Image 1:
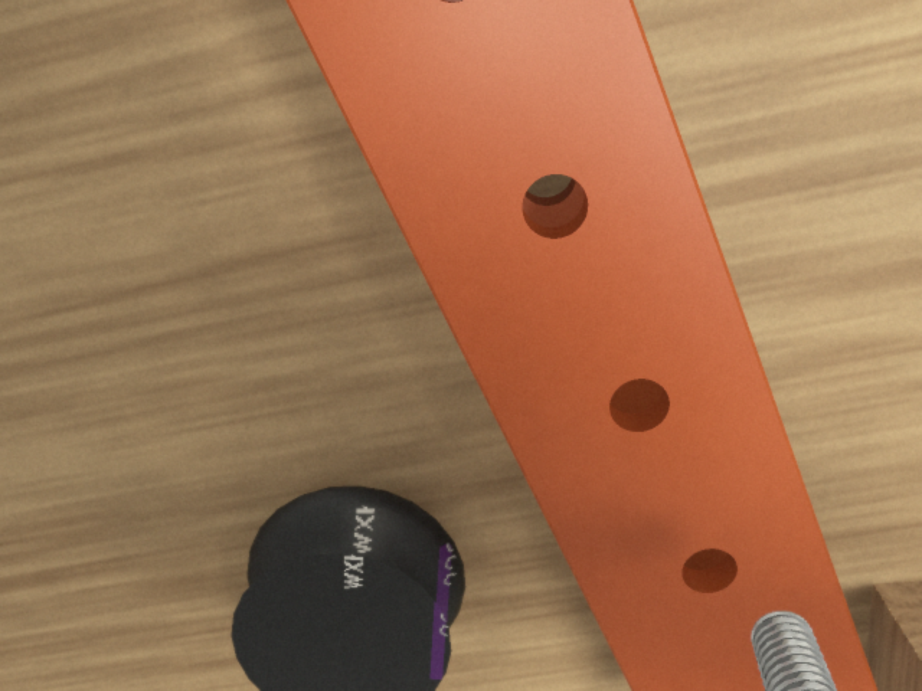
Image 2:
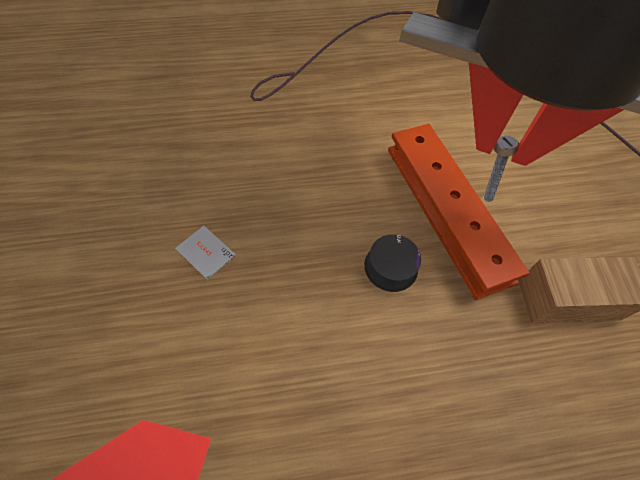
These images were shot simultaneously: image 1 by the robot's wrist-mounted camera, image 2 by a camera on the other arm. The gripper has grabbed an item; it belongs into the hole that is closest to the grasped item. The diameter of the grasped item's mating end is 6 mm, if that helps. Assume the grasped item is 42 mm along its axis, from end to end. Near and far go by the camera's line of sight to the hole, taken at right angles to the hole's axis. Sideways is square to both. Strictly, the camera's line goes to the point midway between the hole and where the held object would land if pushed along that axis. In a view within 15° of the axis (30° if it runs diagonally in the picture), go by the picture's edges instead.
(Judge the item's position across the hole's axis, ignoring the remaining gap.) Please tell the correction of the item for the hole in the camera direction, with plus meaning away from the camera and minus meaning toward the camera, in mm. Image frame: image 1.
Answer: +6 mm

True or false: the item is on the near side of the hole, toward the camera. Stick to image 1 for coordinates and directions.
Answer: True

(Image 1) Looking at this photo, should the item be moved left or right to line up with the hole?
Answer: It should be moved left.

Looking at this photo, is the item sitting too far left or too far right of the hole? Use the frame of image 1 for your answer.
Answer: It's sitting too far right.

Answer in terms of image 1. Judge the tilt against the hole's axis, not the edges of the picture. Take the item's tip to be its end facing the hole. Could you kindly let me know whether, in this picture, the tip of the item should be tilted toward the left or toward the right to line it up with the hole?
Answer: The tip should be tilted toward the left.

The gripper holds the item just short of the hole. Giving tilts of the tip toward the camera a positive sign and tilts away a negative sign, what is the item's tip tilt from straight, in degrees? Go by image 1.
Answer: -10°

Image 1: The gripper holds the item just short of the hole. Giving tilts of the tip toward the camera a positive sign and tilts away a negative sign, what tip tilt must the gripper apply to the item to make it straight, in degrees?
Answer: +10°
